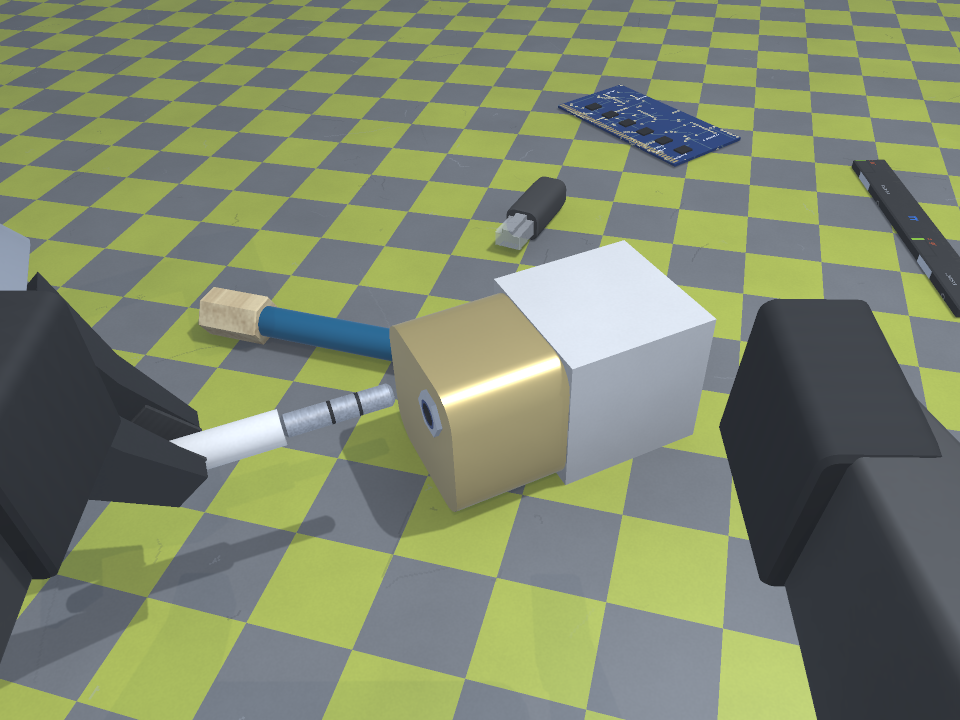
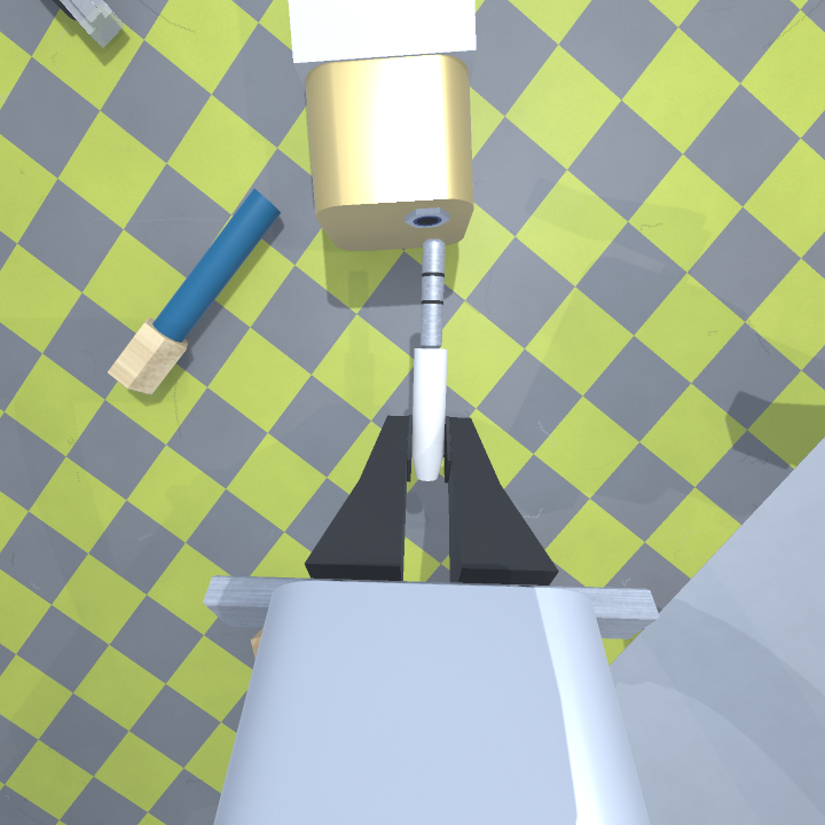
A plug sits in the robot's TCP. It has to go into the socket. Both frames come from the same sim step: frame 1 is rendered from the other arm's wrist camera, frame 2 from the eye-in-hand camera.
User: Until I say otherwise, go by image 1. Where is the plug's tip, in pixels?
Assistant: (392, 393)
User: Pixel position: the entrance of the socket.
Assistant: (427, 414)
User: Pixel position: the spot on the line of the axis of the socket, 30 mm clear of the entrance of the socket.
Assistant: (325, 449)
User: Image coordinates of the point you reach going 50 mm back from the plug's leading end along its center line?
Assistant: (204, 450)
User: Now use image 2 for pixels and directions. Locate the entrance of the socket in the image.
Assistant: (427, 221)
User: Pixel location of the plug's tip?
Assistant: (434, 240)
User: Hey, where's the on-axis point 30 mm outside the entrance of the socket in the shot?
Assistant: (432, 319)
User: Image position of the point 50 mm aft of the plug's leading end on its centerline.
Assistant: (428, 416)
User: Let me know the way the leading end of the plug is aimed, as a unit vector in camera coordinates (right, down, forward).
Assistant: [0.02, -0.99, -0.16]
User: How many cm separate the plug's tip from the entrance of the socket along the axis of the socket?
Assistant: 0.96 cm
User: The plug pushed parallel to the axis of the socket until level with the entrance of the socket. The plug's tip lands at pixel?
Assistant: (432, 204)
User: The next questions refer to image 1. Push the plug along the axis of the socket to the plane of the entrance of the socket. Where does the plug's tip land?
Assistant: (425, 382)
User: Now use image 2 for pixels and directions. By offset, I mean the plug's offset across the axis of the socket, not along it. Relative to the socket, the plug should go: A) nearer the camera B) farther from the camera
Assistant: B
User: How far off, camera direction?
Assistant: 13.0 mm too close to the camera.
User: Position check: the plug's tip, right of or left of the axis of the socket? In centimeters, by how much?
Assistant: right, 0.17 cm
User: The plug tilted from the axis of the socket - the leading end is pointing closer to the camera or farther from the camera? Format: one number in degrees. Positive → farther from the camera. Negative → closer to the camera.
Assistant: -2
